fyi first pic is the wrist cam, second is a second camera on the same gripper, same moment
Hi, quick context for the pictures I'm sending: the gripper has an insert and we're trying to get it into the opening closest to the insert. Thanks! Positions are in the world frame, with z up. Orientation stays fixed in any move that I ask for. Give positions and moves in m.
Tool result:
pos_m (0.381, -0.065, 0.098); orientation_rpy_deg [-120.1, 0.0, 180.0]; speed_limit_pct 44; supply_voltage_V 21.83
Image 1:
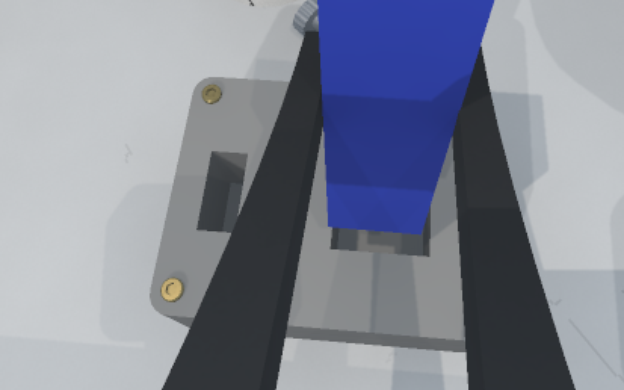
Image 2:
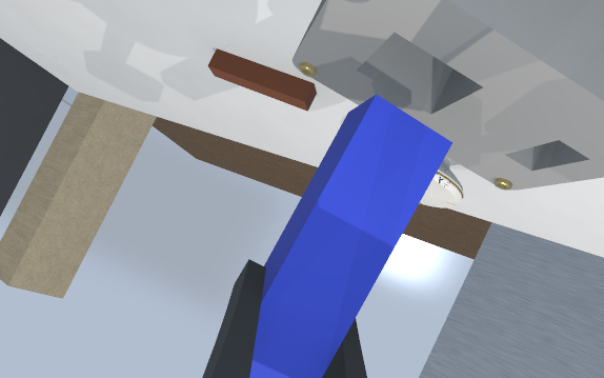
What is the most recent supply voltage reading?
21.83 V
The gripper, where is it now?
(0.381, -0.065, 0.098)
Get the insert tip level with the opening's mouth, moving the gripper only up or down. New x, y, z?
(0.381, -0.065, 0.085)
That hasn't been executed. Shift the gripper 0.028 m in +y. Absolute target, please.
(0.381, -0.037, 0.098)
